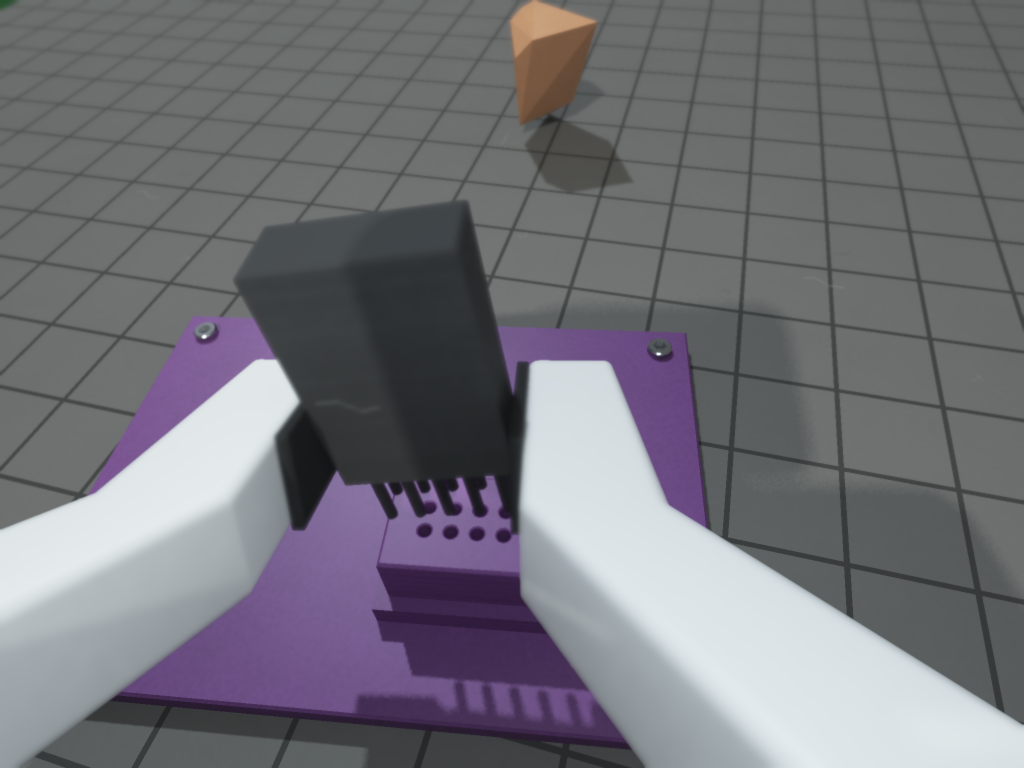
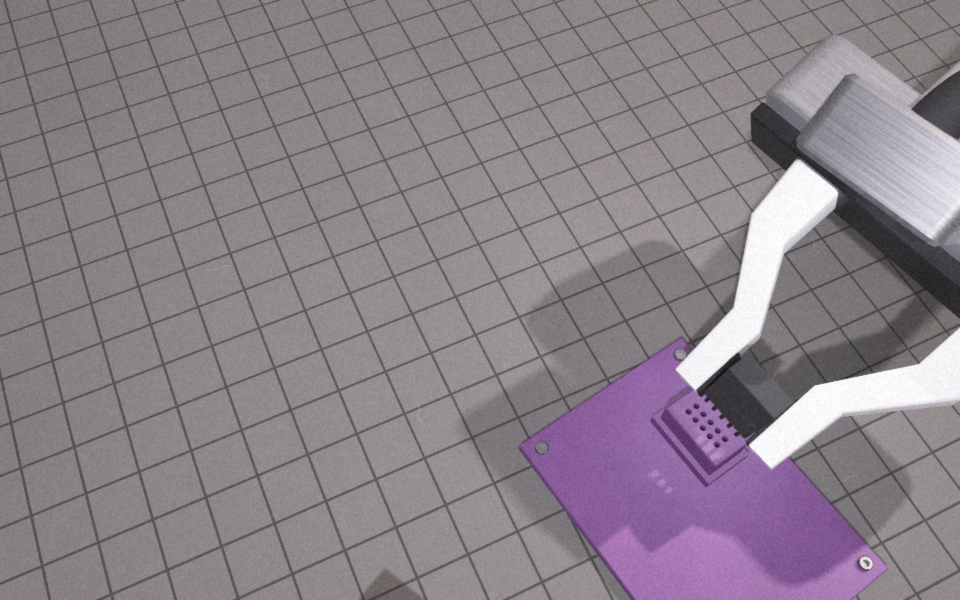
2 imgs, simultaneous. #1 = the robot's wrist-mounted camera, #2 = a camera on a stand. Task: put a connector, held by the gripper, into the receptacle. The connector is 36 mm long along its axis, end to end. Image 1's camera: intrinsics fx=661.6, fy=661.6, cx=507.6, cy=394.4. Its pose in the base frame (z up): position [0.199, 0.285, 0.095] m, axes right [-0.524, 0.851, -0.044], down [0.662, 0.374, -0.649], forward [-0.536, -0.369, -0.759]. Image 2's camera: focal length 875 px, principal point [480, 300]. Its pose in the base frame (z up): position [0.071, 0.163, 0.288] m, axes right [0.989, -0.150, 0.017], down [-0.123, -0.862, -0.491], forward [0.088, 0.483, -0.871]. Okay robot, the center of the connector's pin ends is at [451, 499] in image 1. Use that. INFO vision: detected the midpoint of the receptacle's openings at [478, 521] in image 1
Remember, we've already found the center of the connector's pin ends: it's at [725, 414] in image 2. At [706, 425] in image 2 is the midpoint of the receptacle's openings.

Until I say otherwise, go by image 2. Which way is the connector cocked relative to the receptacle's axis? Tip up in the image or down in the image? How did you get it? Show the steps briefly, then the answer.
Tip at [725, 414]
30 mm back along its center line: [755, 390]
If it were straight, that would be at [752, 375]
The difference has a component of 15.2 px down in the image
At about 3.22 px/mm, that's 15.2 / 3.22 = 4.7 mm
Its tail end leans asin(4.7 / 30) = 9° that way, so its tip points up in the image
Final answer: up

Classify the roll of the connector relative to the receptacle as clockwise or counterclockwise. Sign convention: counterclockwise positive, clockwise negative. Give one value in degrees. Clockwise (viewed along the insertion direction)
3

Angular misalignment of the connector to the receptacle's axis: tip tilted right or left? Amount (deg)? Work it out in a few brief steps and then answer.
Tip at [725, 414]
30 mm back along its center line: [755, 390]
If it were straight, that would be at [752, 375]
The difference has a component of 1.0 px right
At about 3.44 px/mm, that's 1.0 / 3.44 = 0.3 mm
Its tail end leans asin(0.3 / 30) = 1° that way, so its tip points left
Final answer: left, 1 degree
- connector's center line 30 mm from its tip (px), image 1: [373, 292]
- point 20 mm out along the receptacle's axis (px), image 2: [722, 401]
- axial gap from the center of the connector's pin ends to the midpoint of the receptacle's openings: 10.0 mm
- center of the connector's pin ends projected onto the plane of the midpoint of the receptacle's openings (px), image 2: [717, 425]
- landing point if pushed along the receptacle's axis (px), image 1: [460, 539]
